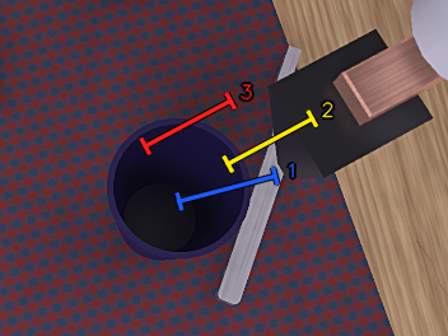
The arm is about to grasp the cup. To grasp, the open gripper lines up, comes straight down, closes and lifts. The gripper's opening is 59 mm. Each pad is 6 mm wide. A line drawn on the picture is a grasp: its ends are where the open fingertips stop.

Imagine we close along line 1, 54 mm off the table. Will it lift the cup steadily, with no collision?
Yes.
